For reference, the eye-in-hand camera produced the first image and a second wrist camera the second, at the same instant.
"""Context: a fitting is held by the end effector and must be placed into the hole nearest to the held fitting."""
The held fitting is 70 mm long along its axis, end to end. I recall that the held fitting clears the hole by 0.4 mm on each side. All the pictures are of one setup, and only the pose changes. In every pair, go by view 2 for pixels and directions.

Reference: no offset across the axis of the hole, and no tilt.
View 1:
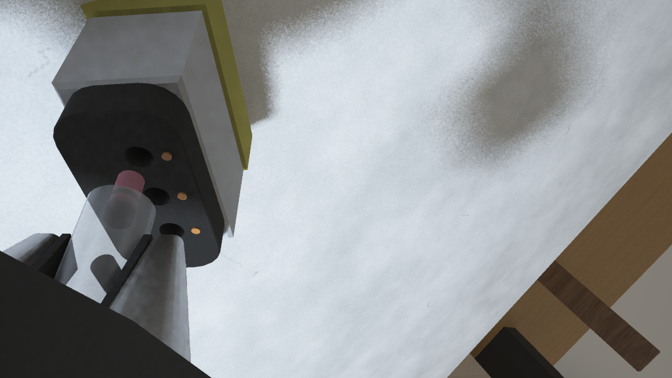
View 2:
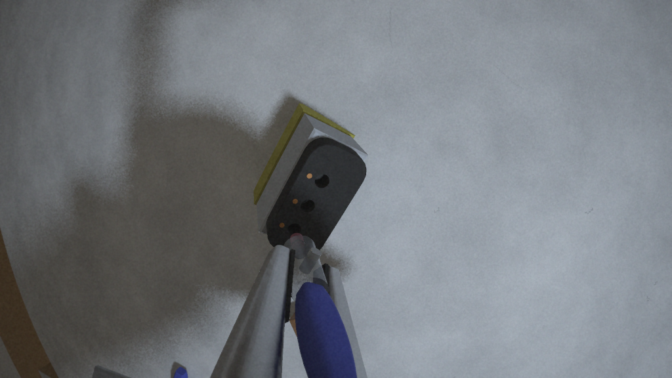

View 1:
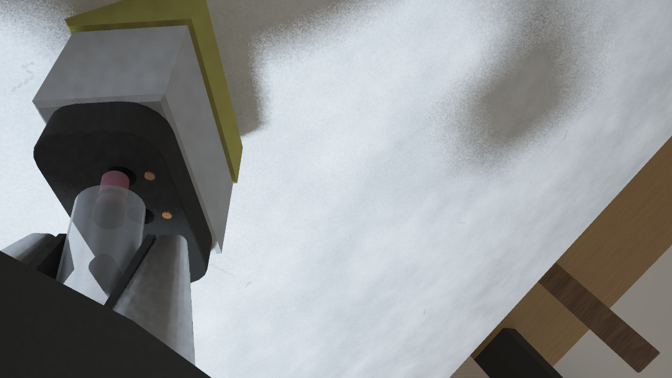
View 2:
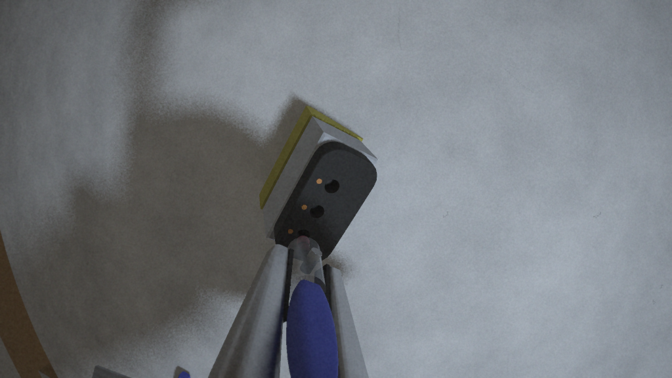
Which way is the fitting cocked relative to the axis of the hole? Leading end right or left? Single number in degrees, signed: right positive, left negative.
6
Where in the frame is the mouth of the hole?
[303, 235]
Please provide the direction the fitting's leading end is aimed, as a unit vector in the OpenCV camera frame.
[-0.12, -0.37, 0.92]
